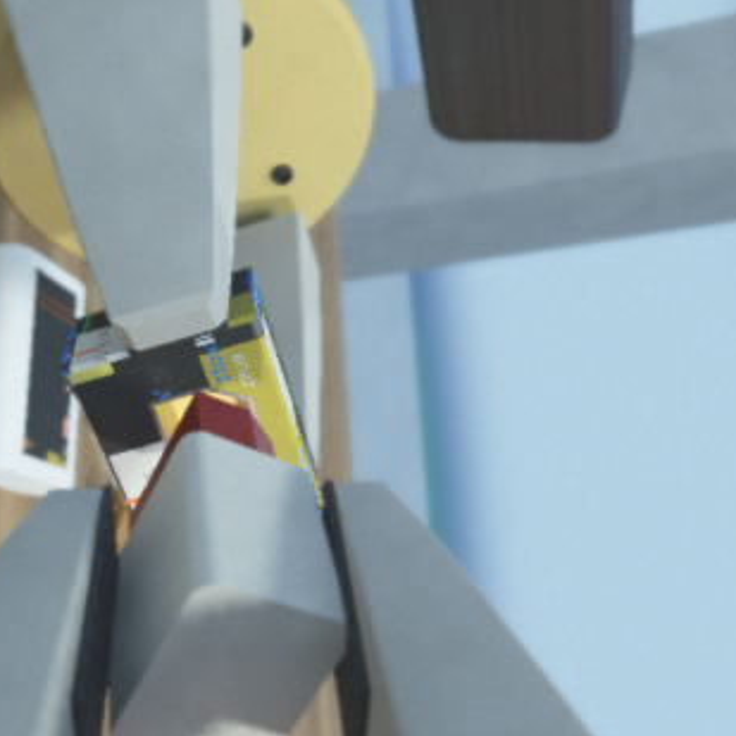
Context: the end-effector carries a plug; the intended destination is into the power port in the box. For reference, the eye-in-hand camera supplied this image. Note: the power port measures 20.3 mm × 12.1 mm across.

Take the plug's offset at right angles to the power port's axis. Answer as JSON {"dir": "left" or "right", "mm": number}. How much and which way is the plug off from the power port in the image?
{"dir": "left", "mm": 2}
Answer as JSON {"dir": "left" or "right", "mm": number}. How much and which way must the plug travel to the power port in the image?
{"dir": "right", "mm": 2}
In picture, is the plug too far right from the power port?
No
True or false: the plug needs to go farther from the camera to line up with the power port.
True
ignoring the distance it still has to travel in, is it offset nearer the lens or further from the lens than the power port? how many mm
nearer the lens, 5 mm
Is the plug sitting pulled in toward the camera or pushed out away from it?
Pulled in toward the camera, 5 mm.
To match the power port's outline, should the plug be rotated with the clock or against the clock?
against
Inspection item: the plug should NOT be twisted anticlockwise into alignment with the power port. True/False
False
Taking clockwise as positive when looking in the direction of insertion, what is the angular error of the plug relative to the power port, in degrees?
44°
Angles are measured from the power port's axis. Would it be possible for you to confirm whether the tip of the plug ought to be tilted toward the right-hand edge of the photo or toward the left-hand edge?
It ought to be tilted toward the right-hand edge.
